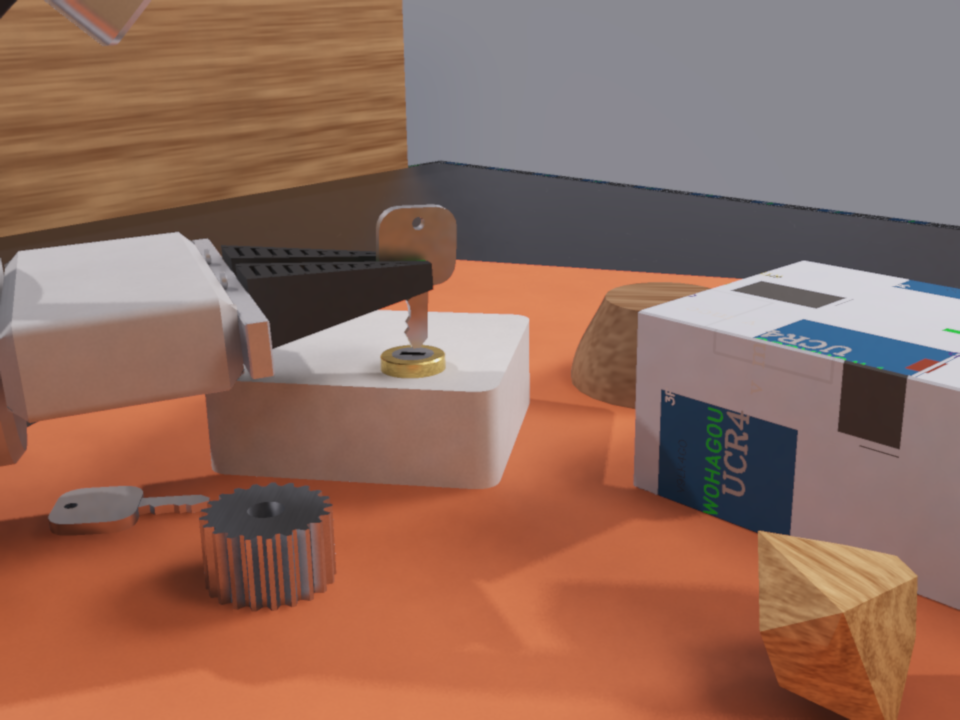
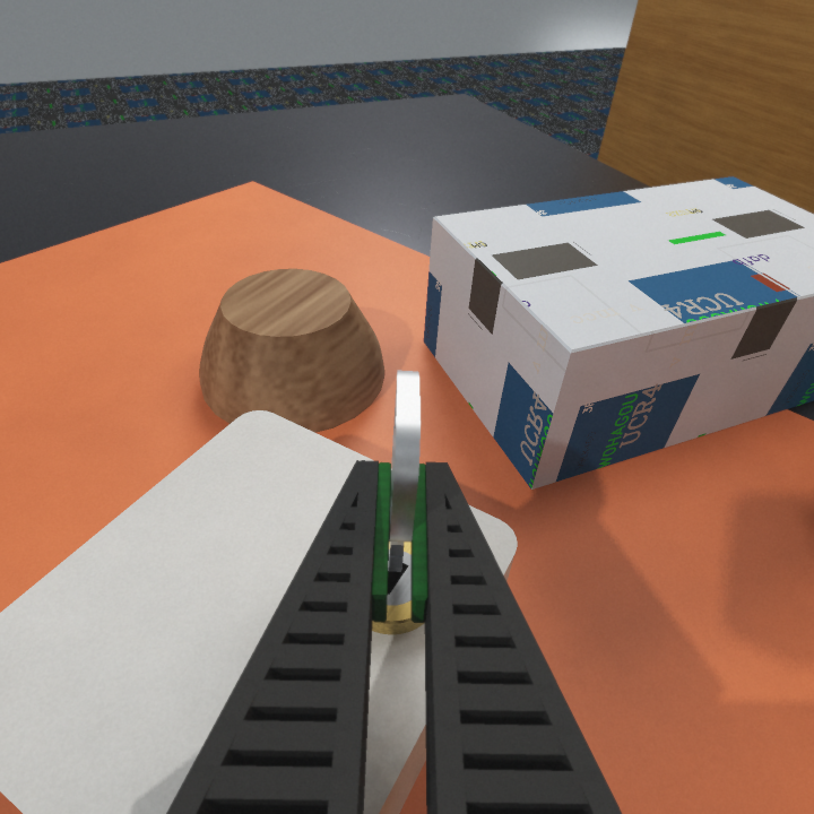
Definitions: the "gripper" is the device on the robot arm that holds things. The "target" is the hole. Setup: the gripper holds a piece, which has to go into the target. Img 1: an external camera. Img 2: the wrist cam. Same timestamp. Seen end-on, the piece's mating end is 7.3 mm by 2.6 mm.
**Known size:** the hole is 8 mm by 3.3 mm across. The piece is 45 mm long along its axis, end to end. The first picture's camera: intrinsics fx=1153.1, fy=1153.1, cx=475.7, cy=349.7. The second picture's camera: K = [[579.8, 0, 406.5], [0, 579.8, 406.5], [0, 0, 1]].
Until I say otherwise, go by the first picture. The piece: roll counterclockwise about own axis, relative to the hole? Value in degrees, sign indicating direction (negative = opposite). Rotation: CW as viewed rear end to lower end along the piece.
30
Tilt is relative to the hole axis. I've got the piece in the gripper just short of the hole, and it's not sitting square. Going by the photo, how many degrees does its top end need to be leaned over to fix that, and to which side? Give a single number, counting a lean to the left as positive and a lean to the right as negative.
2°
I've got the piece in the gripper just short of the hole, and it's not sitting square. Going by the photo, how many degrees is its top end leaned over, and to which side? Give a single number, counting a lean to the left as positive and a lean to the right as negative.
-2°
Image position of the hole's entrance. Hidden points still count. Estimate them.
(412, 353)
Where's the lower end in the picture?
(415, 346)
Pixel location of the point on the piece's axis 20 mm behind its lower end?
(415, 285)
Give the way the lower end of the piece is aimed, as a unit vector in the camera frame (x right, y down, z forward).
[-0.03, 0.95, 0.31]
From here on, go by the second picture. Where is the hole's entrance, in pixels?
(392, 576)
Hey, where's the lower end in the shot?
(394, 567)
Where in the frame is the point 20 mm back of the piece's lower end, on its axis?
(400, 503)
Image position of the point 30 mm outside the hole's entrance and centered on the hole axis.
(397, 482)
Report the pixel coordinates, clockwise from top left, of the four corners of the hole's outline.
(395, 558), (408, 565), (389, 594), (375, 587)
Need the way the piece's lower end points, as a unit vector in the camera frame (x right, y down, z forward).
[-0.06, 0.77, 0.63]
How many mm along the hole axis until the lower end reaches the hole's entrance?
2.3 mm
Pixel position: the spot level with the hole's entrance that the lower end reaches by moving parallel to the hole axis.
(394, 573)
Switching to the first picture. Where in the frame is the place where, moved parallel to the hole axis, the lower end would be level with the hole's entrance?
(415, 353)
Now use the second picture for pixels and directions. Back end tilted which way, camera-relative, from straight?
Away from the camera.
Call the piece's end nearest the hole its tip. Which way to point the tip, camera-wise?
Away from the camera.
